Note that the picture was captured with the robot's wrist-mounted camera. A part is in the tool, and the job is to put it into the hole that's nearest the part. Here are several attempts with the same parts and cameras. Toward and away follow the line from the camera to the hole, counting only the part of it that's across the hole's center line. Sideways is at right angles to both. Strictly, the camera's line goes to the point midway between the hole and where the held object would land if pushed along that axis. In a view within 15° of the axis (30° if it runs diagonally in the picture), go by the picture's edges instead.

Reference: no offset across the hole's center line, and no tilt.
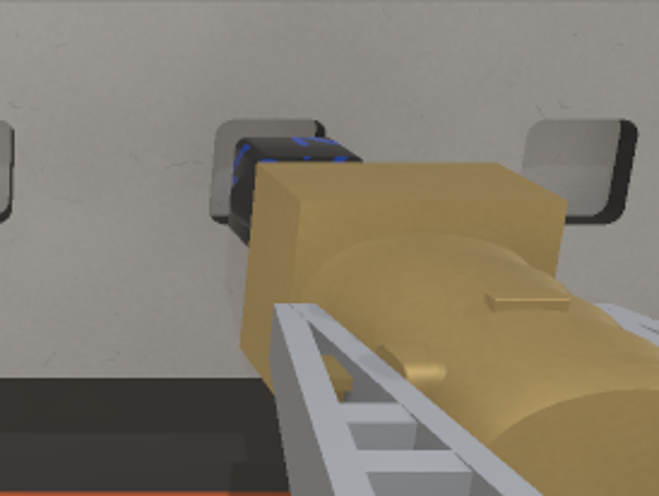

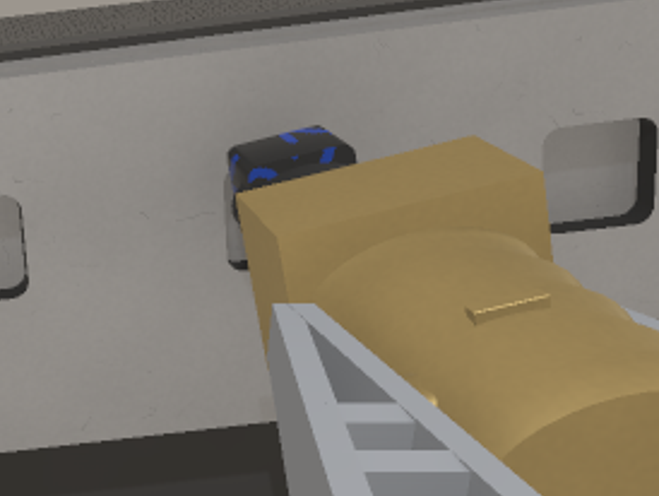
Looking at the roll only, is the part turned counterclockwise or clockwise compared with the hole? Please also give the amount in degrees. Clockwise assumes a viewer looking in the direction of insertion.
counterclockwise, 8°
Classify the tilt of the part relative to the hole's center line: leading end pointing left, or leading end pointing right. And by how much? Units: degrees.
0°
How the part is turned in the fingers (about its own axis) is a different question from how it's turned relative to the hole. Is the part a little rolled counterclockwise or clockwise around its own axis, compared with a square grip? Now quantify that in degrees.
counterclockwise, 15°
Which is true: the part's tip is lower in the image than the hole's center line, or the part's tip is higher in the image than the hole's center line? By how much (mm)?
higher, 5.2 mm
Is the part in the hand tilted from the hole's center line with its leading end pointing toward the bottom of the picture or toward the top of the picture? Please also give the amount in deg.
up, 1°
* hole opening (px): (281, 214)

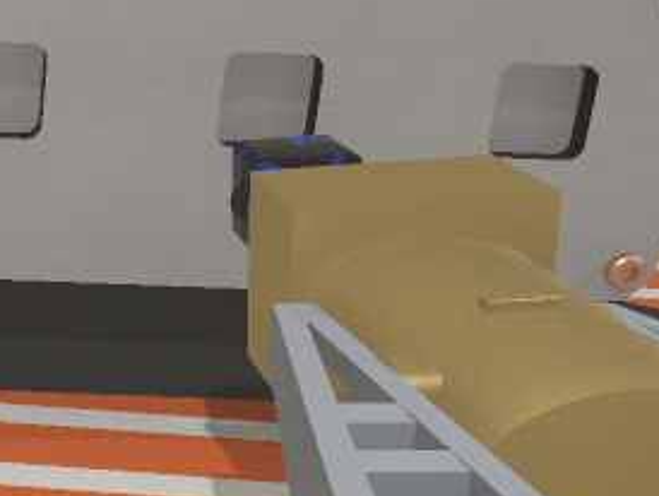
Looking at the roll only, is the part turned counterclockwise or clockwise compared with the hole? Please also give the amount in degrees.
counterclockwise, 7°
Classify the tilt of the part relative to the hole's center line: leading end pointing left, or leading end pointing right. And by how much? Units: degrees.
0°
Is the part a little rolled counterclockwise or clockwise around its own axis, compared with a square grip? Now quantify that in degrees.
counterclockwise, 4°
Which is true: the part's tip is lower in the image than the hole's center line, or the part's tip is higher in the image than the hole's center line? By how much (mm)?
lower, 4.8 mm
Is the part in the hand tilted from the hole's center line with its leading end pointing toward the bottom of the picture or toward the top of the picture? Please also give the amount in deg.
0°
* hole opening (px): (269, 101)

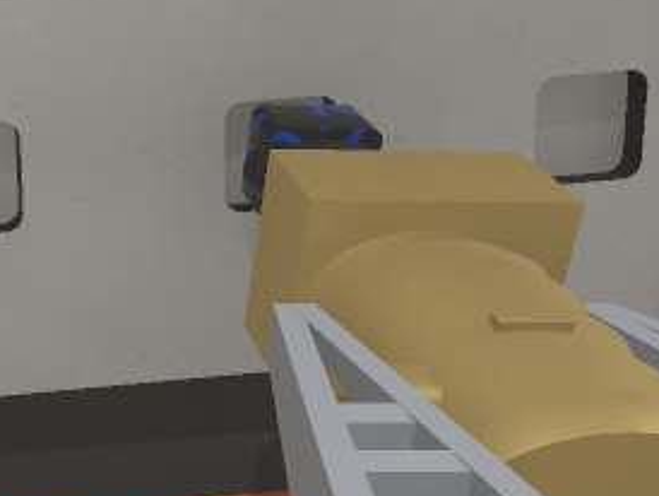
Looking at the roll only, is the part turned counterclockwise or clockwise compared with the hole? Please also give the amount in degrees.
clockwise, 4°
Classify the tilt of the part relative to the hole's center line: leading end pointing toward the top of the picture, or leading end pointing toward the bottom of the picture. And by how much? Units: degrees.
up, 10°
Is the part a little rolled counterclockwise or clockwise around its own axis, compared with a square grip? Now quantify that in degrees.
0°
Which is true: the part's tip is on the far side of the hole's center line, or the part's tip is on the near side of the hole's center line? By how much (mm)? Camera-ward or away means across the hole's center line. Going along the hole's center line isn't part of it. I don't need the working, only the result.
far side, 0.6 mm
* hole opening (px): (280, 154)
